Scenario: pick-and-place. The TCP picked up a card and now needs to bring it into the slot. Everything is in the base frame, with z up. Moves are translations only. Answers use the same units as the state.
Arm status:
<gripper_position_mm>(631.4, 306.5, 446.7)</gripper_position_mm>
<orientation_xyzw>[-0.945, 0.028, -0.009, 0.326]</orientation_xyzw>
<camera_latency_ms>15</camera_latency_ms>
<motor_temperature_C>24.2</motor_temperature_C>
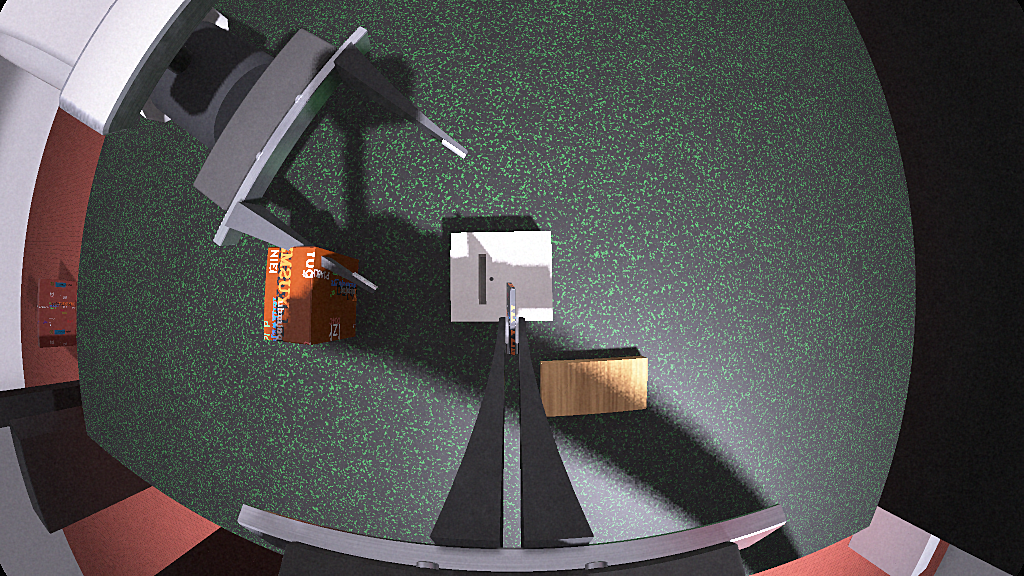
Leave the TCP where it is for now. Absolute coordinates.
(631.4, 306.5, 446.7)
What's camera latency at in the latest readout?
15 ms
